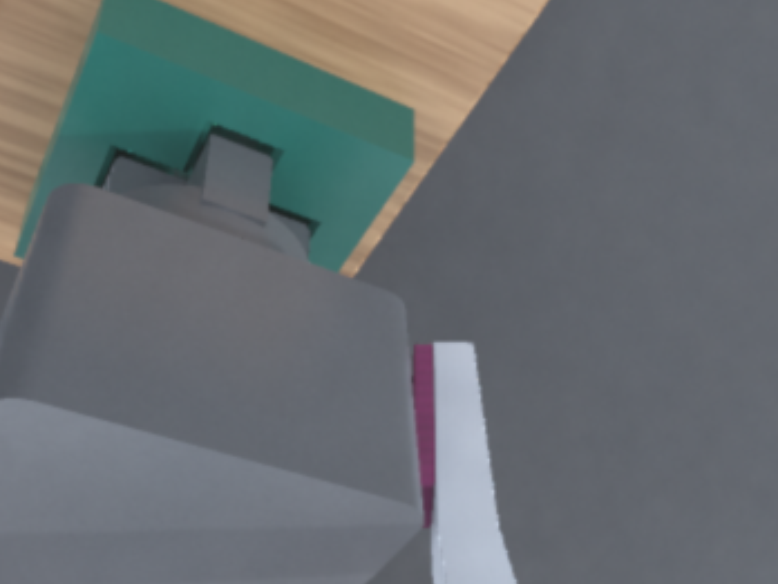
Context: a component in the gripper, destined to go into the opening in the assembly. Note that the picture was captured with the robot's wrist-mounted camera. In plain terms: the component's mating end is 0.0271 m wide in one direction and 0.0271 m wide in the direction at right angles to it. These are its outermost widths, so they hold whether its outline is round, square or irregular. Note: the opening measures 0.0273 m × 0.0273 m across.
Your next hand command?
It's lined up and straight, so guide it straight in.

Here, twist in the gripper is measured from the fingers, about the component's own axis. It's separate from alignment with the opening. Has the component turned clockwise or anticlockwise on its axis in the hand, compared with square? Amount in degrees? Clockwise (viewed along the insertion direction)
26° clockwise

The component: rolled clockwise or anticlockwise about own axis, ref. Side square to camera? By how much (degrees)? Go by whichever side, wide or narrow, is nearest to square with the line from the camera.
15° clockwise
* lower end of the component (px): (206, 211)
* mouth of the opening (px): (206, 210)
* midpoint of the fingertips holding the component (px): (192, 360)
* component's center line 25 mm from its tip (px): (187, 353)
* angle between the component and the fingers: 2°
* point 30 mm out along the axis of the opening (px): (183, 385)
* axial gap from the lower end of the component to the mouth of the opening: 0.2 mm
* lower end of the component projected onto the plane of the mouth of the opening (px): (206, 210)
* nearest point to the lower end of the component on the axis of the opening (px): (206, 211)
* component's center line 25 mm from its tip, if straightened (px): (187, 354)
